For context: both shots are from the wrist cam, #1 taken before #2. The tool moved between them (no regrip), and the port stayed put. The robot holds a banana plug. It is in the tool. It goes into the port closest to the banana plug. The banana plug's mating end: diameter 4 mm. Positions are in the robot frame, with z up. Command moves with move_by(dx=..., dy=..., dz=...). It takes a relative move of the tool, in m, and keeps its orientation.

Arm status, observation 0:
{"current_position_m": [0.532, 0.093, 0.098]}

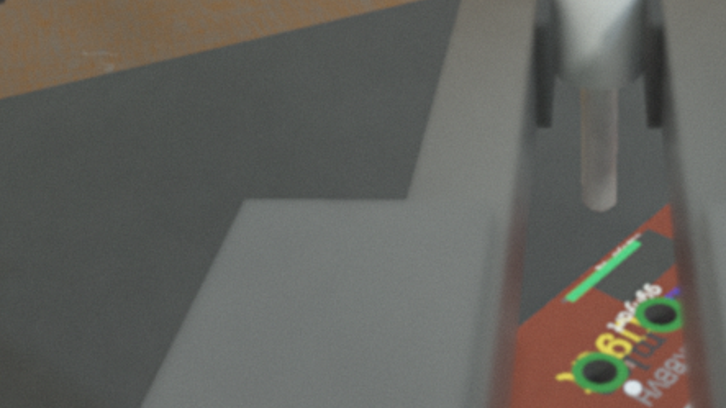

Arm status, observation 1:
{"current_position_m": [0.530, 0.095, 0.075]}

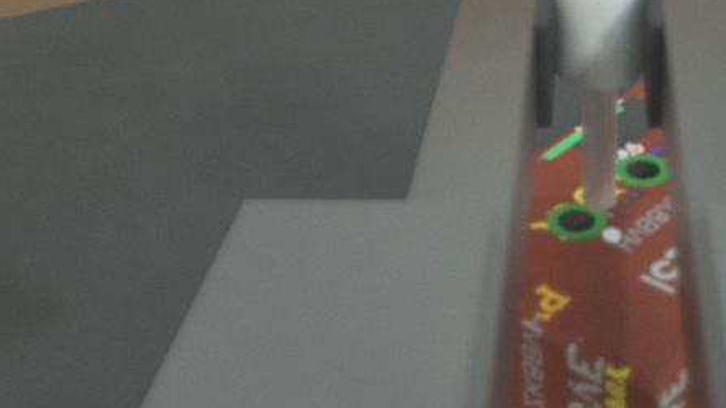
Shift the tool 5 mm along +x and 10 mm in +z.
move_by(dx=0.005, dy=0.000, dz=0.010)
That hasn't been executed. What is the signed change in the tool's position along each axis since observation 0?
[-0.002, 0.002, -0.023]
